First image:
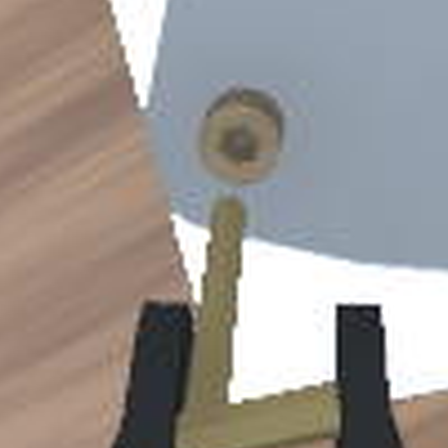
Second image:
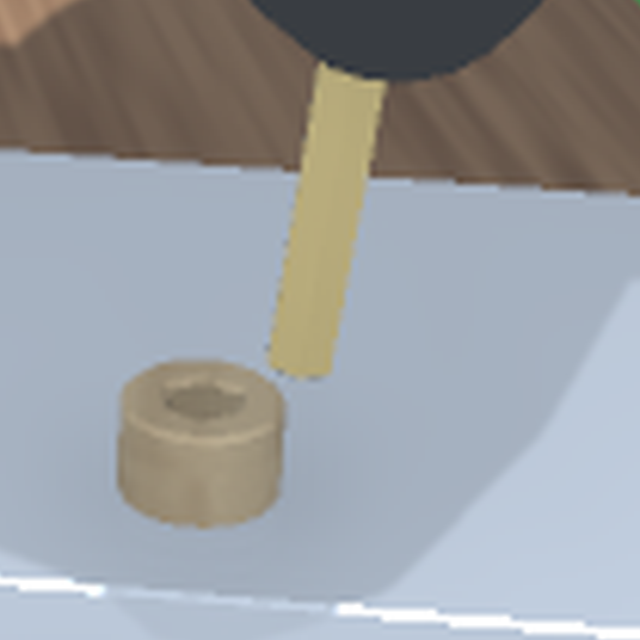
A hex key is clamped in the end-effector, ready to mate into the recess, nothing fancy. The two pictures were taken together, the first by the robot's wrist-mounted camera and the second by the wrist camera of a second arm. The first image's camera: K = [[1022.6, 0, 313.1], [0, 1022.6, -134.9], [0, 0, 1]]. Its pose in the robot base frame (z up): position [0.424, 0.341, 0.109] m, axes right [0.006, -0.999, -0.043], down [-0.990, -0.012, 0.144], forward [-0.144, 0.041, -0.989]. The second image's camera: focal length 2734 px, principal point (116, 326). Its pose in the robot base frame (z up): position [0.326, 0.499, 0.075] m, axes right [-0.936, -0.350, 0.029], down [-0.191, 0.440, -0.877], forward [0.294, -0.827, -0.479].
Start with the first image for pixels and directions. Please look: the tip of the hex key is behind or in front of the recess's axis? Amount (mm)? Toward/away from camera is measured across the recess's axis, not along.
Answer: 6 mm behind
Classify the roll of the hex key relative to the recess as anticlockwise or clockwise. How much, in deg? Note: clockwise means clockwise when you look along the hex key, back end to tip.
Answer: Unclear from this view: probably between 15° clockwise and 15° anticlockwise. I'd look again from closer, or from another side.
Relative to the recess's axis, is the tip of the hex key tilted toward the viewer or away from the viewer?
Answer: toward
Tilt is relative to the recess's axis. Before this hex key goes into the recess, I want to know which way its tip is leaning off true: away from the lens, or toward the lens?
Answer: Toward the lens
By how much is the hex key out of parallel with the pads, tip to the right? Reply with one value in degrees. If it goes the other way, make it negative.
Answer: 0
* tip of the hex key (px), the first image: (229, 209)
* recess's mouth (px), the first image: (239, 146)
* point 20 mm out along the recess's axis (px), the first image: (217, 224)
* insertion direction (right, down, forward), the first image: [0.04, -0.14, 0.99]
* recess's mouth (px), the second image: (203, 396)
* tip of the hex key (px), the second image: (298, 364)
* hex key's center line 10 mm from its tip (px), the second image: (325, 219)
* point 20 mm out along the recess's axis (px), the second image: (217, 108)
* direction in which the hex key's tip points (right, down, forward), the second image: [-0.13, 0.88, 0.45]
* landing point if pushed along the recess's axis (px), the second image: (294, 422)
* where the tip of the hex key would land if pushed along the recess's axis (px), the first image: (233, 194)
